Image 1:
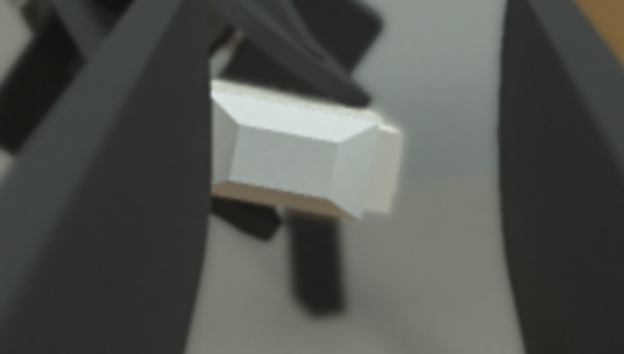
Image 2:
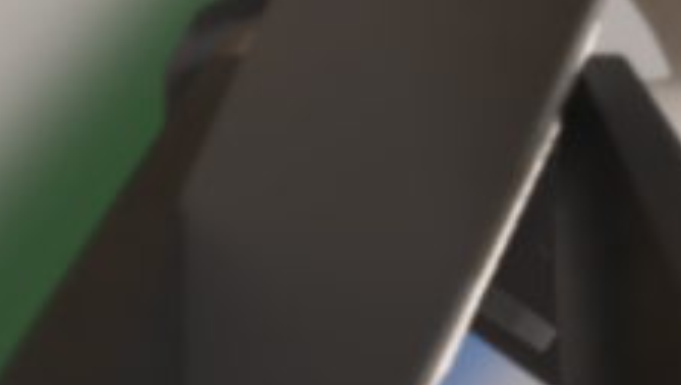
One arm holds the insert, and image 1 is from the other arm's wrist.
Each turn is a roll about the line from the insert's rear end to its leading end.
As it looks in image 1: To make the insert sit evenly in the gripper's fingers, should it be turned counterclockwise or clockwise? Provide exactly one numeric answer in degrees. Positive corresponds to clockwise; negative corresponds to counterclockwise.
+25
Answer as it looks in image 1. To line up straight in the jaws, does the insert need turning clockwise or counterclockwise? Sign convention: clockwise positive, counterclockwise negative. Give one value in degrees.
+25
